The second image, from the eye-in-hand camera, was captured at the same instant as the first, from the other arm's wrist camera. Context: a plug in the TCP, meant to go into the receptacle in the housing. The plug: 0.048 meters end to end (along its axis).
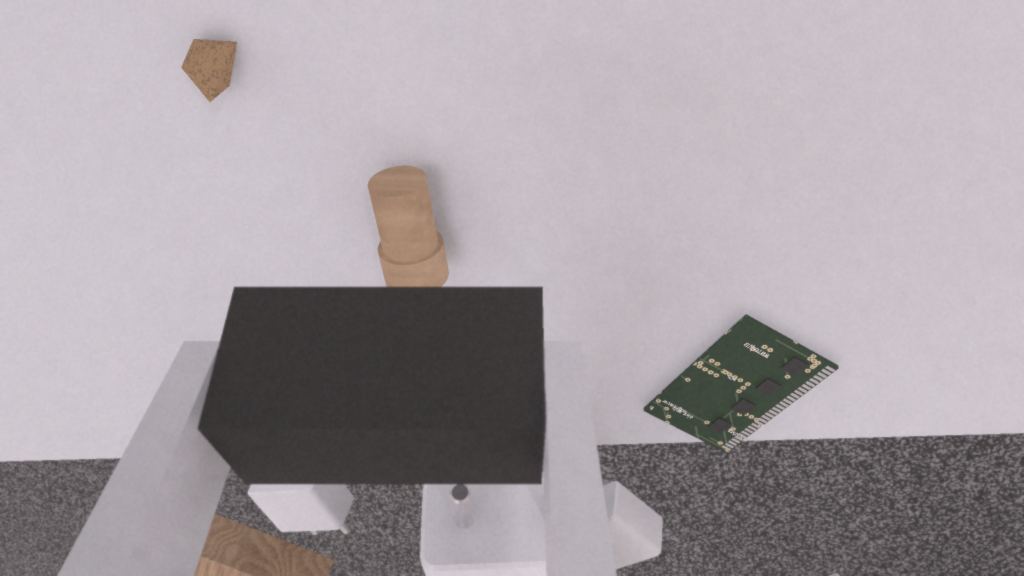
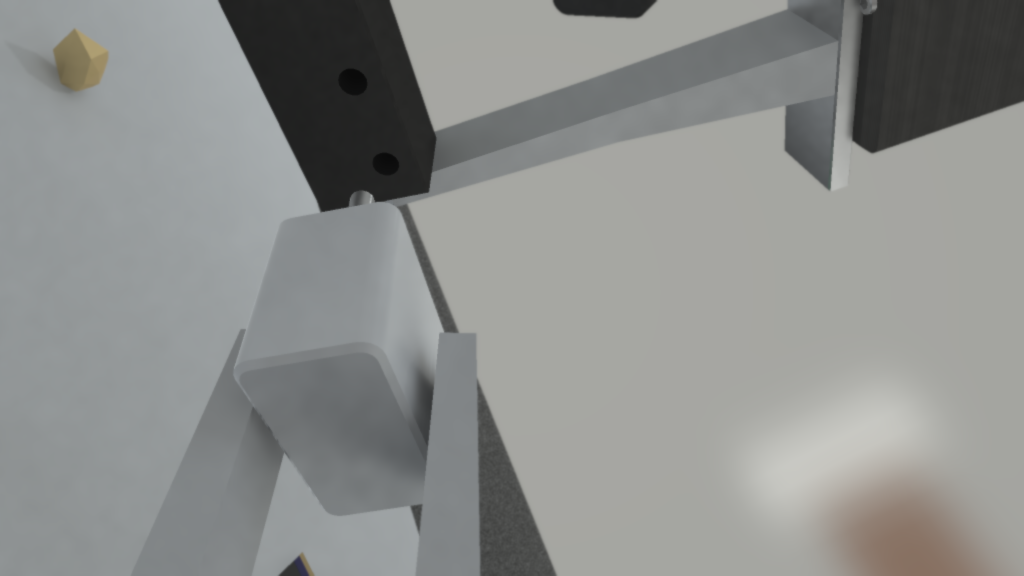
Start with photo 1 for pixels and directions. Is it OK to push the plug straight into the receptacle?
Not yet. Tilt the plug's tail end 2.4 degrees farther from the camera, pivoting on its tip. Turn it 2.1 degrees counterclockwise, as seen from its tail end. Move the plug 12.7 mm left and 2.2 mm farther from the camera. Then slide it straight in.
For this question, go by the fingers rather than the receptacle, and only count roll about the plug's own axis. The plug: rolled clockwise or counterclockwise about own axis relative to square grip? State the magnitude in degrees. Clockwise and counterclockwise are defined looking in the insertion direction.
12.5 degrees counterclockwise
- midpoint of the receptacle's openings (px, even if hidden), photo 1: [432, 448]
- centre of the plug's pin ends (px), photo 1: [508, 490]
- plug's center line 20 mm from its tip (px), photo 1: [509, 525]
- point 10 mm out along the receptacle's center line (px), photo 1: [437, 469]
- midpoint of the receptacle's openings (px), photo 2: [370, 124]
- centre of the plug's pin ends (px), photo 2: [378, 238]
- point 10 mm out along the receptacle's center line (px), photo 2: [362, 151]
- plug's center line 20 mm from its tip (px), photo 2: [368, 310]
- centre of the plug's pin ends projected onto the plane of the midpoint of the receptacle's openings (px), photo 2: [391, 177]
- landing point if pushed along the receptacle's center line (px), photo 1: [506, 449]
